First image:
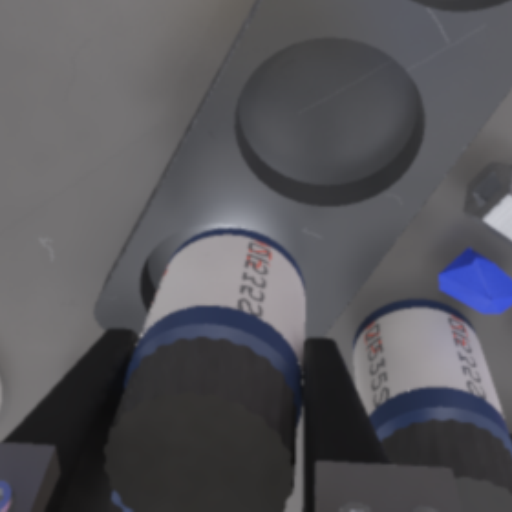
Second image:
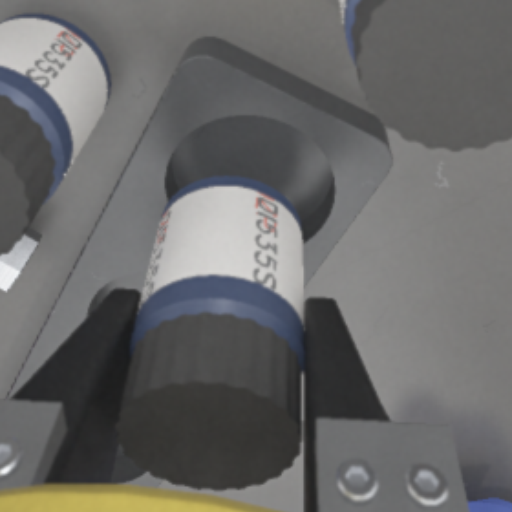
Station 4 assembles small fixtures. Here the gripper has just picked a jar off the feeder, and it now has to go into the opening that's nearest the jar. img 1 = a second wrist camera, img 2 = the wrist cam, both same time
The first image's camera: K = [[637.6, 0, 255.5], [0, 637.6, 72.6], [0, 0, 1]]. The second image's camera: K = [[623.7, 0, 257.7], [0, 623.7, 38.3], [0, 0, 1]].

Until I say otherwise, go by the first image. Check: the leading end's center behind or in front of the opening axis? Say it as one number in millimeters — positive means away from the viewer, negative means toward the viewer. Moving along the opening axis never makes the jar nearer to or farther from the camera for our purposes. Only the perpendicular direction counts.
-7
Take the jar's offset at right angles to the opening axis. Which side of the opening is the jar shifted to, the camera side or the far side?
The camera side, 7 mm.
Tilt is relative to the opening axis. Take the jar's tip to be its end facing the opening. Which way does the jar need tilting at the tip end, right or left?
Left
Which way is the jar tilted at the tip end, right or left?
Right
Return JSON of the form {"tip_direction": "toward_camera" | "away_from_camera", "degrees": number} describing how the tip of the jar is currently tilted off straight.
{"tip_direction": "away_from_camera", "degrees": 5.1}
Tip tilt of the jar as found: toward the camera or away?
As found, the tip is tilted 5.1° away from the camera.
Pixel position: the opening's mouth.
(221, 293)
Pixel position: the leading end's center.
(235, 284)
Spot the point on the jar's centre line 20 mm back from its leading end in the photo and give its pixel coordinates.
(222, 347)
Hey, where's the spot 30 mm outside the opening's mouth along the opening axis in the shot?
(203, 402)
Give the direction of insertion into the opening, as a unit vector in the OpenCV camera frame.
[0.07, -0.38, 0.92]
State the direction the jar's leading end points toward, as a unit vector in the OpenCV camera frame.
[0.09, -0.30, 0.95]
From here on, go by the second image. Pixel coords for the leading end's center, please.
(231, 224)
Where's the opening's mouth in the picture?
(249, 189)
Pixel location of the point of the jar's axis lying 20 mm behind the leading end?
(223, 298)
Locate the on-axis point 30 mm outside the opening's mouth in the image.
(236, 288)
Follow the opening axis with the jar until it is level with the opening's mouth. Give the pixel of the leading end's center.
(233, 212)
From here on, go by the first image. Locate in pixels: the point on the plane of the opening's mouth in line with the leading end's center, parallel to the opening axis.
(237, 271)
